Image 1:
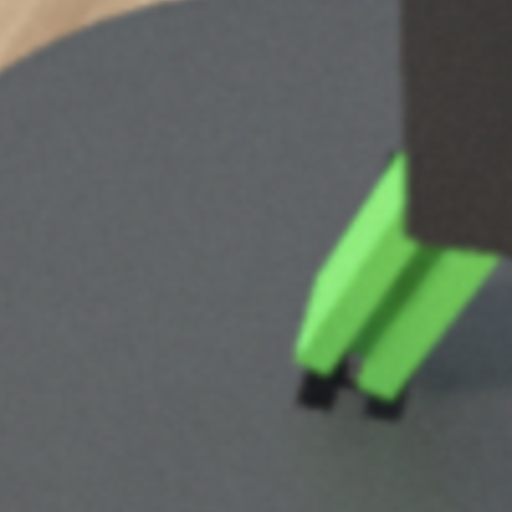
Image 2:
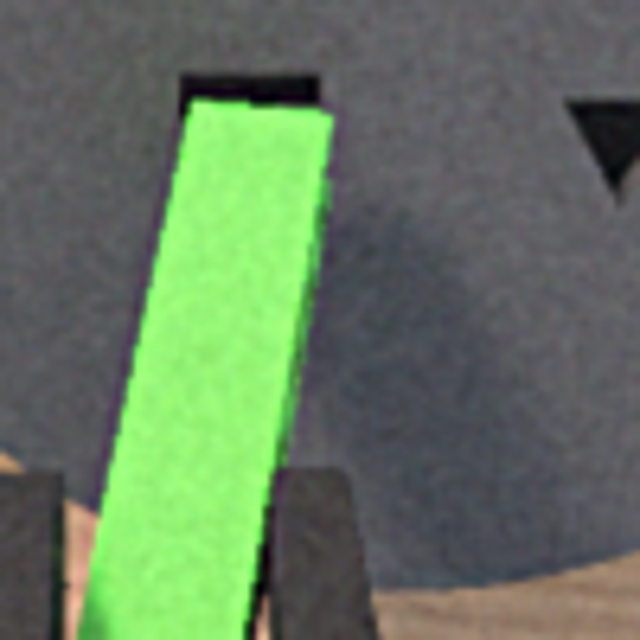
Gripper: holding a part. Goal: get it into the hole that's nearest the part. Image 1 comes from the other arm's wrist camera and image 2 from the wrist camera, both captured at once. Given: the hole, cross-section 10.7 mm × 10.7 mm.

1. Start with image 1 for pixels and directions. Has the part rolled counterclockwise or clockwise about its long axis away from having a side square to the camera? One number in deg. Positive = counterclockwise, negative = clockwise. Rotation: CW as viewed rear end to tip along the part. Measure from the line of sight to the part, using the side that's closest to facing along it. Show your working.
Across its tip, its midline runs from [307, 318] to [401, 357]
Square to the camera, that would run from [312, 307] to [396, 368]
So it's rolled about 17° counterclockwise
=> 17
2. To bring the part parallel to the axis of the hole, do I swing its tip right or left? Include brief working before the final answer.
Tip at [354, 338]
10 mm back along its center line: [389, 288]
If it were straight, that would be at [356, 264]
The difference has a component of 34.3 px right
At about 10.52 px/mm, that's 34.3 / 10.52 = 3.3 mm
Its rear end leans asin(3.3 / 10) = 19° that way, so its tip points left
=> right
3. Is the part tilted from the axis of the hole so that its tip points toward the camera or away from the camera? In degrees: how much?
away, 14°
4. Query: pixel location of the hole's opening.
[357, 376]
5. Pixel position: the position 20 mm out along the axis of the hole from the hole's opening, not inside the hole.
[360, 228]
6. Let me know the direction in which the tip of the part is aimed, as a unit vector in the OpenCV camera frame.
[-0.39, 0.39, 0.84]
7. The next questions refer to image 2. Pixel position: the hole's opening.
[250, 137]
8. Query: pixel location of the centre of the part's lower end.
[261, 156]
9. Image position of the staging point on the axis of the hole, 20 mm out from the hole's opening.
[260, 256]
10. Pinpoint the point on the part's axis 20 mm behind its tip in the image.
[222, 362]
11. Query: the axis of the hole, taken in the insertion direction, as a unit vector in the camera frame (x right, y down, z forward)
[0.01, -0.50, 0.86]
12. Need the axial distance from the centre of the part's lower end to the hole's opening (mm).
4.6 mm
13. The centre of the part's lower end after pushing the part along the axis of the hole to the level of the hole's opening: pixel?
[259, 131]
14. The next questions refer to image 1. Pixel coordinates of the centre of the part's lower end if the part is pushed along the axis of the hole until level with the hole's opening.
[353, 370]
